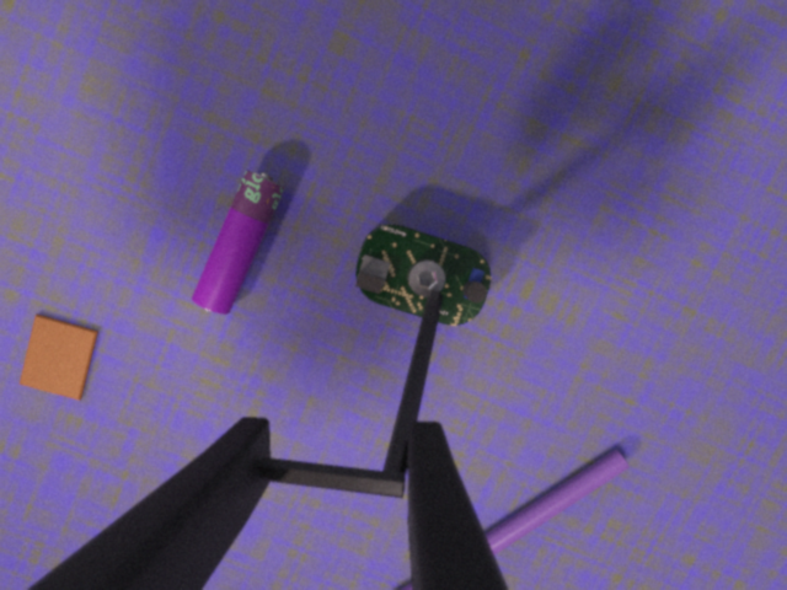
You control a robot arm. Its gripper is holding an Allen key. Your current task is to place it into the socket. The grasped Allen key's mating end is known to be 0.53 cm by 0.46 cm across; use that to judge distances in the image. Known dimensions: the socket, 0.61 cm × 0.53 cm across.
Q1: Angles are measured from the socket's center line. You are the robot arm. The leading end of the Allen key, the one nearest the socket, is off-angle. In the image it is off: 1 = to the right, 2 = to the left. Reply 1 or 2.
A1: 1
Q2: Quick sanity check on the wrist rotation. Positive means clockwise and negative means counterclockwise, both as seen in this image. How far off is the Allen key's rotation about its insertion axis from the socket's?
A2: -18°
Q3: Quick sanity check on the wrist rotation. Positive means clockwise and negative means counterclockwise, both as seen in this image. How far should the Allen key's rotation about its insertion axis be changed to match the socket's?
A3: 18°
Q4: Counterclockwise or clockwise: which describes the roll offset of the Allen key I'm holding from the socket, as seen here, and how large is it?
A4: Counterclockwise, 18°.
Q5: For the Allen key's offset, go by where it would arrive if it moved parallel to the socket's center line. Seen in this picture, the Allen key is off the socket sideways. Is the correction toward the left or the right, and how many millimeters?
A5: Toward the left, 2.7 mm
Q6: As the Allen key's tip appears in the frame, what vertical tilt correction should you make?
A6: Tip tilted down
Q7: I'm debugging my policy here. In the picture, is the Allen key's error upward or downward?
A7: Downward
